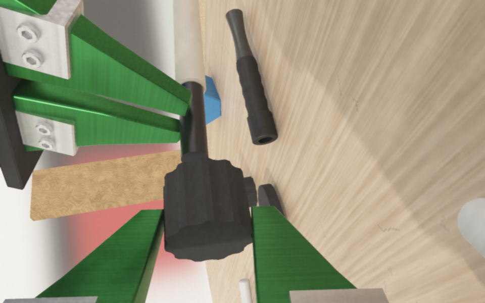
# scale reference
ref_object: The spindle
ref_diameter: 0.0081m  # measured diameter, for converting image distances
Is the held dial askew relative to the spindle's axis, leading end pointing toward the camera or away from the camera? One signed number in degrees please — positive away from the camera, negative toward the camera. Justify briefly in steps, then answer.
Leading end at (204, 182)
10 mm back along its center line: (207, 213)
If it were straight, that would be at (206, 215)
The difference has a component of 1.8 px toward the camera
At about 1.49 px/mm, that's 1.8 / 1.49 = 1.2 mm
Its rear end leans asin(1.2 / 10) = 7° that way, so its leading end points away from the camera
Answer: 7

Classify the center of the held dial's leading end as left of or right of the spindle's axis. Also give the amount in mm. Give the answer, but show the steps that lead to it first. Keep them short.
Leading end at (204, 182), spindle at (194, 158)
Gap along the axis ≈ 8.1 mm
Pushed straight on, it lands at (202, 157)
Its miss has a component of 7.5 px right
Scale that way ≈ 3.46 px/mm
Offset = 7.5 / 3.46 = 2.2 mm
Answer: Right, 2.2 mm
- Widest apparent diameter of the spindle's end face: 28 px
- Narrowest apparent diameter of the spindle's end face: 14 px
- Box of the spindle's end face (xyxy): [180, 151, 208, 165]
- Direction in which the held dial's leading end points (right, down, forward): [-0.15, -0.77, 0.62]
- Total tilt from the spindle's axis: 7 degrees
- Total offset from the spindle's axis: 2.2 mm
